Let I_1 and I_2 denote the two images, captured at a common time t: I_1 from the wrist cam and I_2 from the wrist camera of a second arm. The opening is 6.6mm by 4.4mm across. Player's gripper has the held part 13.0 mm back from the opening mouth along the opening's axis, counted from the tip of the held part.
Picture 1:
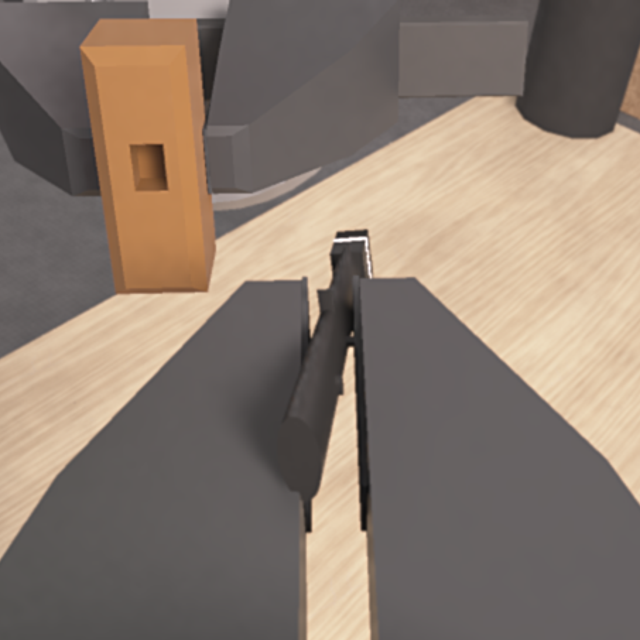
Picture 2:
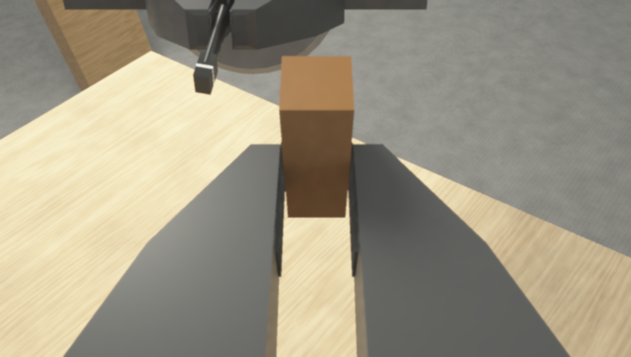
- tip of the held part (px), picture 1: [355, 252]
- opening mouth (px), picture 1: [148, 168]
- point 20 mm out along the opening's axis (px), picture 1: [124, 232]
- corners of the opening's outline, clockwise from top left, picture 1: [129, 145], [162, 144], [167, 191], [135, 192]
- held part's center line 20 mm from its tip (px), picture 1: [337, 320]
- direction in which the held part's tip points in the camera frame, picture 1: [0.09, -0.44, 0.89]
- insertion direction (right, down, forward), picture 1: [-0.04, -0.51, 0.86]
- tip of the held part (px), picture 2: [201, 85]
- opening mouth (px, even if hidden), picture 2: [314, 106]
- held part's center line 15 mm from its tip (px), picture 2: [216, 41]
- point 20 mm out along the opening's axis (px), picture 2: [314, 45]
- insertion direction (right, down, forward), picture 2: [0.00, 0.81, -0.59]
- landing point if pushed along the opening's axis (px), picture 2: [194, 126]
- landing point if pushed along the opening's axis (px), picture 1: [352, 210]
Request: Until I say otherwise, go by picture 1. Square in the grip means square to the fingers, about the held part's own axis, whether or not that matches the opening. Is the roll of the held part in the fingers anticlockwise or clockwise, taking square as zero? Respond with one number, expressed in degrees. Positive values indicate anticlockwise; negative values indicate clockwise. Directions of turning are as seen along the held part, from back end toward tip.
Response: 6
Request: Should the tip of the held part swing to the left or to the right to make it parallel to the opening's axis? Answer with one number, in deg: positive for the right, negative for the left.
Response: -8
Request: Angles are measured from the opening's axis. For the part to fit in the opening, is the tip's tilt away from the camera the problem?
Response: Yes
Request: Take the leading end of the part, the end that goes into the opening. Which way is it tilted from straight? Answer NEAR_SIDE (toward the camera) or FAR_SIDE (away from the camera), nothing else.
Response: FAR_SIDE
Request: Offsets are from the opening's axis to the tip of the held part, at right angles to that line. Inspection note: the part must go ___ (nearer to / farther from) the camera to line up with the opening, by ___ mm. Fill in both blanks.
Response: Nearer to, 1.4 mm
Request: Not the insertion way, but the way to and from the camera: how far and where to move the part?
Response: 1.4 mm closer to the camera
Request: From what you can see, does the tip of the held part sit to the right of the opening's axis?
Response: yes
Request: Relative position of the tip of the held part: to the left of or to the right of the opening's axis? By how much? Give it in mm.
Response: 27.8 mm right
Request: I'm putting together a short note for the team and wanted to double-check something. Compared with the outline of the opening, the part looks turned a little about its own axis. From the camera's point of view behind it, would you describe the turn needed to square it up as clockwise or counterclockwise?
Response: Clockwise
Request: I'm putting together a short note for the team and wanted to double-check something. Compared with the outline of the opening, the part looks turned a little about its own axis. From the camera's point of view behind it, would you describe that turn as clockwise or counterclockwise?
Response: Counterclockwise
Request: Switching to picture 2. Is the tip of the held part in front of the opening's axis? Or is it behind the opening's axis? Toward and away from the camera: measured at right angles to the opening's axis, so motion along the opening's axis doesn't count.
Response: behind
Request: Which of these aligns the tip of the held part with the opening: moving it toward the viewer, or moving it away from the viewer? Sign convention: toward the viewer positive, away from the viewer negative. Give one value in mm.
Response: 10.8
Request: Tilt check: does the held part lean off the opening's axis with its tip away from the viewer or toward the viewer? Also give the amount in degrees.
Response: 5° away
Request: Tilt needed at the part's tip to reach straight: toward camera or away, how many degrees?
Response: Toward, 5°
